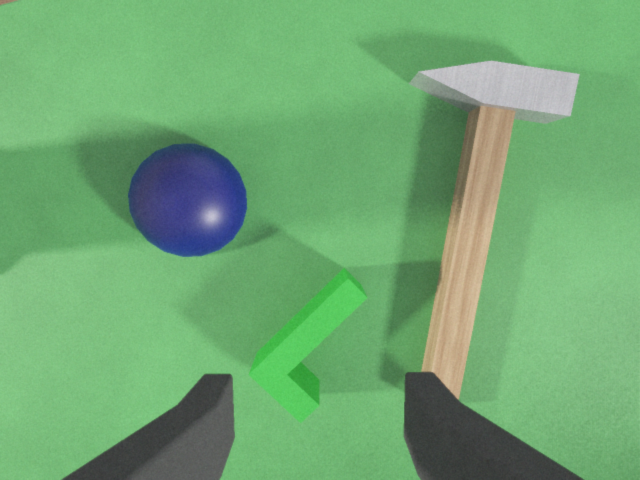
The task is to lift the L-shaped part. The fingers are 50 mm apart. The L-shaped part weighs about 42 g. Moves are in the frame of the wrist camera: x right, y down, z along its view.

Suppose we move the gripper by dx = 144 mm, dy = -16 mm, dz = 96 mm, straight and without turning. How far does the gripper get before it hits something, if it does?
All the way

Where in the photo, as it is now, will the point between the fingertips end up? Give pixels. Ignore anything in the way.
(580, 300)

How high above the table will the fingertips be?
28 mm

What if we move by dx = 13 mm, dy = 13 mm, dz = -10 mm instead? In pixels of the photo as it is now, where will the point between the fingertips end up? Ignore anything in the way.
(368, 473)

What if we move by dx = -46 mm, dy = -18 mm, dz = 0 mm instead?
(163, 344)

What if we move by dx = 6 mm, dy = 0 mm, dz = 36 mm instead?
(334, 365)

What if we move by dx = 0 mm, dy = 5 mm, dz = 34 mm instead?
(319, 381)

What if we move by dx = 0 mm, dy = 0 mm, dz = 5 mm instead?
(319, 399)

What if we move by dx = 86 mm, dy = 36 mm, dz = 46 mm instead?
(525, 444)

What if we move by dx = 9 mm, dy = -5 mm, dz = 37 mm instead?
(343, 351)

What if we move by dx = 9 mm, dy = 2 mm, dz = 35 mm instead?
(343, 372)
